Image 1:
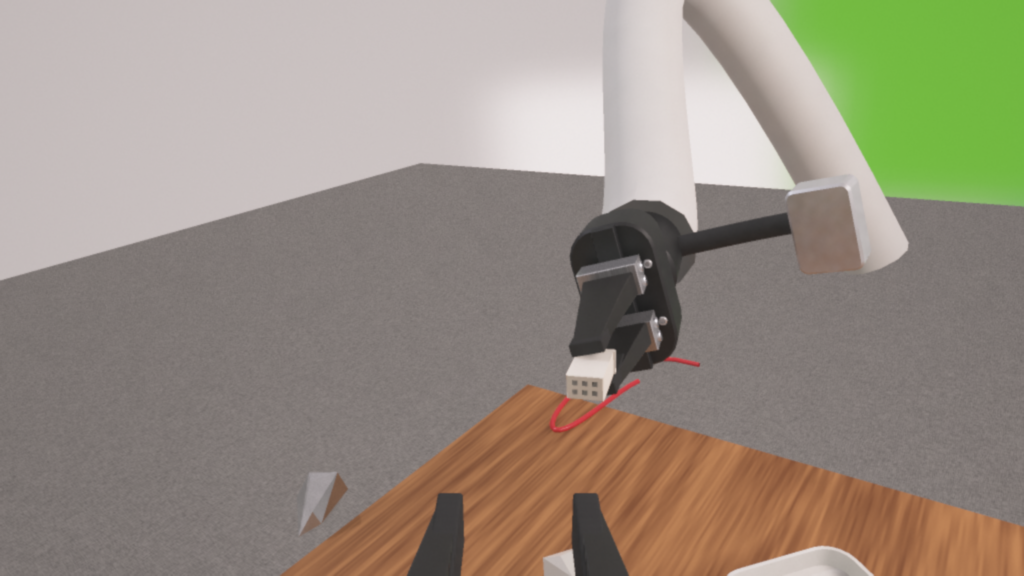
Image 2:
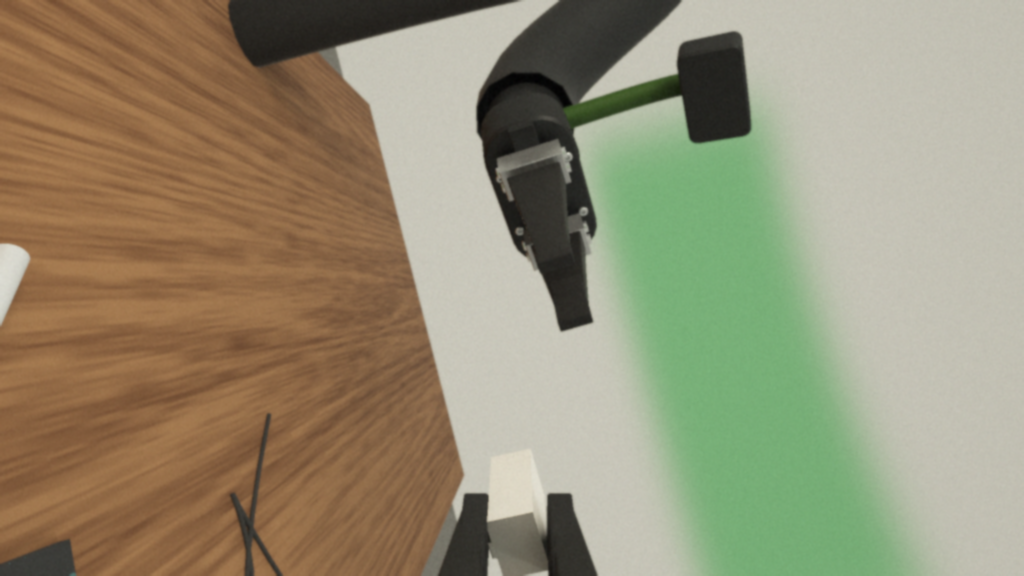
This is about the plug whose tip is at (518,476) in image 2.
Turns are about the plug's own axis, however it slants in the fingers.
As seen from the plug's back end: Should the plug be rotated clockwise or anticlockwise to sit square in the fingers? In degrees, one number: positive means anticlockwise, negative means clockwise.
-15

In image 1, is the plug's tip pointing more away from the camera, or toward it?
toward

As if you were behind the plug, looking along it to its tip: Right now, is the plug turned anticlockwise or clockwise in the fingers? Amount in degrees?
15° anticlockwise

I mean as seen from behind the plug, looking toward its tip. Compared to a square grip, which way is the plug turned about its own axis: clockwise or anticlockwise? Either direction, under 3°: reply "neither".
anticlockwise

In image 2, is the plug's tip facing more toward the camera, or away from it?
away
